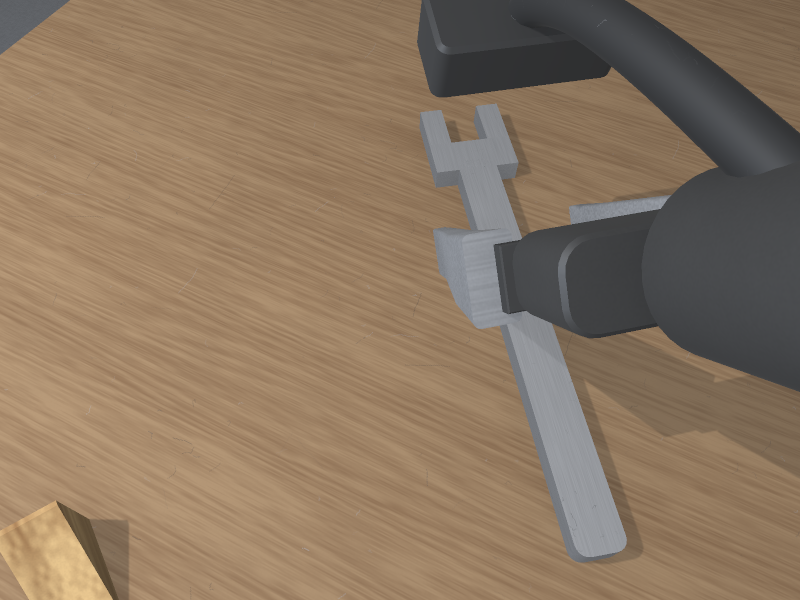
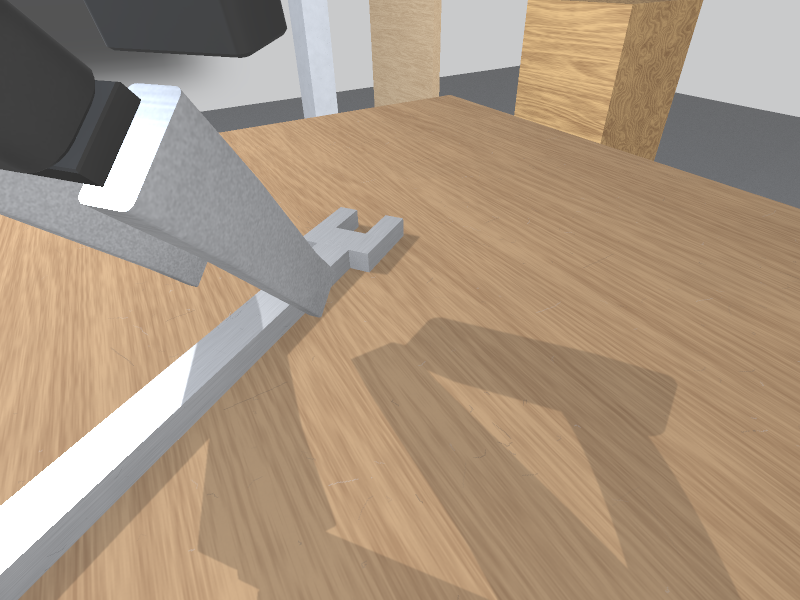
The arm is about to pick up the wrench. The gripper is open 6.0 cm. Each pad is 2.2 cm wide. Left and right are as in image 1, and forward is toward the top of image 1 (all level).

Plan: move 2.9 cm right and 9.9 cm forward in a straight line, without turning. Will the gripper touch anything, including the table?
No
